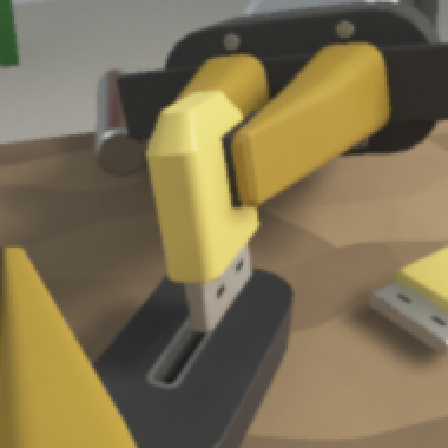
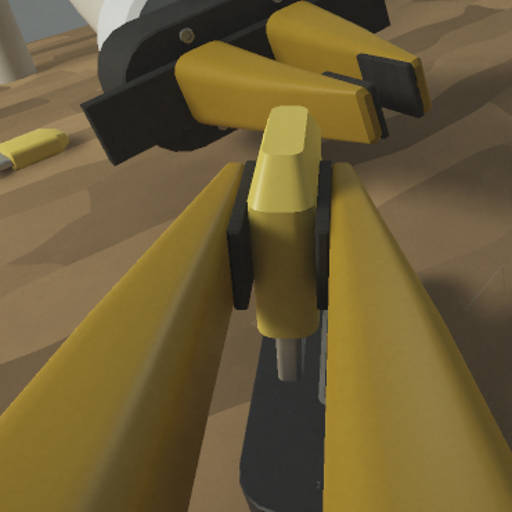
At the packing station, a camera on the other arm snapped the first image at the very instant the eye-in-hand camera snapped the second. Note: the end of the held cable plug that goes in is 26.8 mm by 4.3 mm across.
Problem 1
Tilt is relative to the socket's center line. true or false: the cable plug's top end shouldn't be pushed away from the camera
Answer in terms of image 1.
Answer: true
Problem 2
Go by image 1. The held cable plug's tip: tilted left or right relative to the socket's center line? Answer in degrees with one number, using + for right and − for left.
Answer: 10
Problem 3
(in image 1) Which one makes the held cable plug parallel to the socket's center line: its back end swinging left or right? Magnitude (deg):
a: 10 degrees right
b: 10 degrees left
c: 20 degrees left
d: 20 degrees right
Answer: a
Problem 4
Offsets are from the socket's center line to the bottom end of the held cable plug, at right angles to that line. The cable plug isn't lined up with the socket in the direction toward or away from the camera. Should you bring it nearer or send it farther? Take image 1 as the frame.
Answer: Nearer
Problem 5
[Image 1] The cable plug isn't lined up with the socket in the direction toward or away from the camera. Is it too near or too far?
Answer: Too far
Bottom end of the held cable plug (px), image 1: [223, 300]
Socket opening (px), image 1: [187, 344]
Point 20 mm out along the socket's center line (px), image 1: [189, 261]
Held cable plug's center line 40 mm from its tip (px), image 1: [192, 106]
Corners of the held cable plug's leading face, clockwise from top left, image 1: [234, 272], [252, 273], [210, 333], [189, 332]
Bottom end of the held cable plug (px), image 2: [295, 327]
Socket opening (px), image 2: [338, 349]
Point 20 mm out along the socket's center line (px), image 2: [316, 265]
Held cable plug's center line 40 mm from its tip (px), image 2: [286, 133]
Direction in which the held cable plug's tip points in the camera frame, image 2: [0.00, 0.88, 0.48]
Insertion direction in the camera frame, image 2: [0.20, 0.89, 0.41]
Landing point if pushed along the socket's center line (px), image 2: [307, 367]
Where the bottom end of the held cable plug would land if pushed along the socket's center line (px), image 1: [221, 340]
